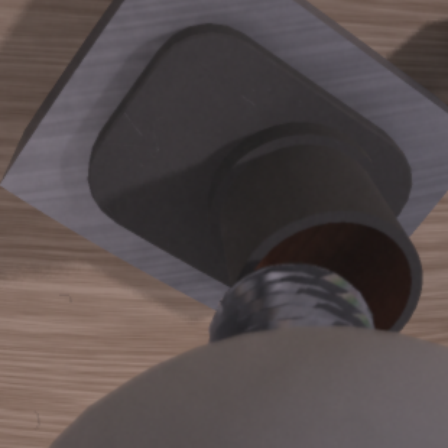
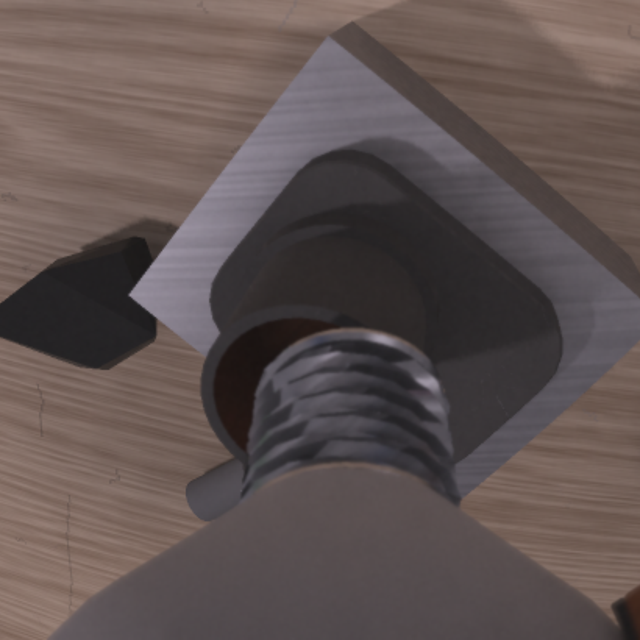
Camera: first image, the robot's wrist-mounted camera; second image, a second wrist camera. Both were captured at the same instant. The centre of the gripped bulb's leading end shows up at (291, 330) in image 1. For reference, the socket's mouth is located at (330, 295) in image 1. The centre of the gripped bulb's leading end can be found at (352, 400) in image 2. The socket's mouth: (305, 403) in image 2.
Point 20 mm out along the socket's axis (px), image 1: (361, 372)
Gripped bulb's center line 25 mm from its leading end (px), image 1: (300, 421)
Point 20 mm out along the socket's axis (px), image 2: (274, 488)
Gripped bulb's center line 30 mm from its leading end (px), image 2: (347, 577)
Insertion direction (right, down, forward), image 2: [0.18, -0.27, 0.95]
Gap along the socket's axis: 3.6 mm
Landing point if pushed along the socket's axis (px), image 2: (355, 386)
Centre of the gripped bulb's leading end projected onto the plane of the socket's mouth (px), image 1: (287, 317)
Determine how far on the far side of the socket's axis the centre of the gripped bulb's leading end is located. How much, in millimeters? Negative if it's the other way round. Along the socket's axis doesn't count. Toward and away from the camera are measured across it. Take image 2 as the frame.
-5.2
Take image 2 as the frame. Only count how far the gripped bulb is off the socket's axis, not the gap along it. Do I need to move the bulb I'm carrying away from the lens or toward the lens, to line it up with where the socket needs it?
I need to move it away from the lens.
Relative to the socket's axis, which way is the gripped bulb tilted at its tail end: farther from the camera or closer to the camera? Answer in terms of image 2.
Farther
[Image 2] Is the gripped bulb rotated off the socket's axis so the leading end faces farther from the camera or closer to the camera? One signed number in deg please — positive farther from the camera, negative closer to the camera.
-6
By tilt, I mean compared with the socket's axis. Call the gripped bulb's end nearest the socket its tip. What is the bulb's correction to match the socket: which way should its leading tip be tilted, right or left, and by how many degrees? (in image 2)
Right, 9 degrees
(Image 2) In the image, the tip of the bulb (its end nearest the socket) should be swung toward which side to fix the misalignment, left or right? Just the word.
right
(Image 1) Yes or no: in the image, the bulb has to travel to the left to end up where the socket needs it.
No
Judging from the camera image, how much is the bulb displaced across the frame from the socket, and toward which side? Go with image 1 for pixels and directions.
7.8 mm toward the left
